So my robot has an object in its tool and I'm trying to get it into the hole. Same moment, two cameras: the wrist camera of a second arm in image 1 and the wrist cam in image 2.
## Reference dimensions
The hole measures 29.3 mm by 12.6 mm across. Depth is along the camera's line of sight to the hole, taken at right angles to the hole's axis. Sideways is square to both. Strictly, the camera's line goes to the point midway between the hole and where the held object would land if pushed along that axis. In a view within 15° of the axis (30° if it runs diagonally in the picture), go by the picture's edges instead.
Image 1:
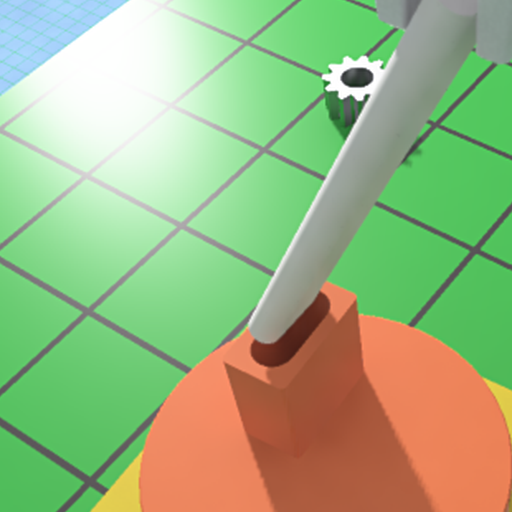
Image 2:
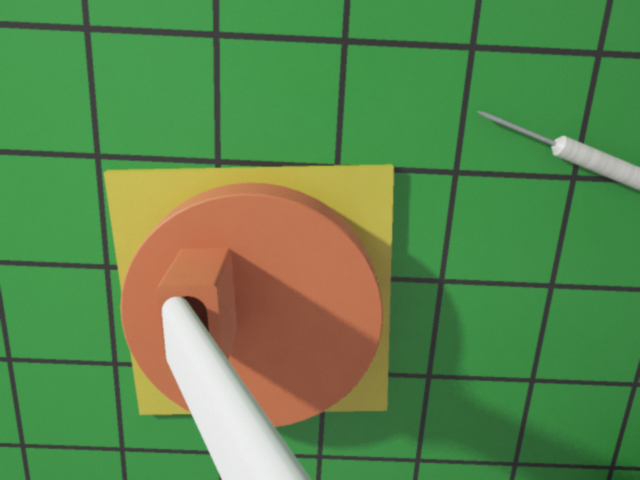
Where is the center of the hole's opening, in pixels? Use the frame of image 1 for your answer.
(290, 327)
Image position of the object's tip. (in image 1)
(282, 309)
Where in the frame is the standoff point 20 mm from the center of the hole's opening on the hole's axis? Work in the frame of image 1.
(281, 278)
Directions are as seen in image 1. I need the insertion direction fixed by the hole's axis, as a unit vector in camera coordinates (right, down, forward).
[0.02, 0.55, 0.84]
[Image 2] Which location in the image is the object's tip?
(177, 332)
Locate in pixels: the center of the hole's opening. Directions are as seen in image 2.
(191, 334)
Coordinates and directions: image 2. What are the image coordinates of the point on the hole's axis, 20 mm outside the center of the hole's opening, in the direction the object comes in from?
(178, 365)
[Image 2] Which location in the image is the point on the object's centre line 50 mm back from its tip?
(216, 400)
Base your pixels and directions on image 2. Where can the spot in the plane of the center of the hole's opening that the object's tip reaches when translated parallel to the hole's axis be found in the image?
(179, 328)
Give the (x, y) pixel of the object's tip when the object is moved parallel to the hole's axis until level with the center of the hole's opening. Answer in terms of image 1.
(284, 315)
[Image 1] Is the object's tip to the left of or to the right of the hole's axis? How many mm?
left, 1.2 mm
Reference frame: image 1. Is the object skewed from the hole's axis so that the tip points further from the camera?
yes
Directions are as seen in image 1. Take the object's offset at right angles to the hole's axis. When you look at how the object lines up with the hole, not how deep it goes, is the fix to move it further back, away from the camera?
No
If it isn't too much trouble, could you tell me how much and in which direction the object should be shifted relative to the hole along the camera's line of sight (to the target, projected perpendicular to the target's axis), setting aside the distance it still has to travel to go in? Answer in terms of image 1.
4.2 mm toward the camera
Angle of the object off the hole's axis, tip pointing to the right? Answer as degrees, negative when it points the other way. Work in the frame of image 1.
-22
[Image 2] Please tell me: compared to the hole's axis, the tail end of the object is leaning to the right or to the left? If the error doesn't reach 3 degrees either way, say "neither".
right
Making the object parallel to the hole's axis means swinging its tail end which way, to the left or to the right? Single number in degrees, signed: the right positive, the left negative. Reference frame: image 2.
-20
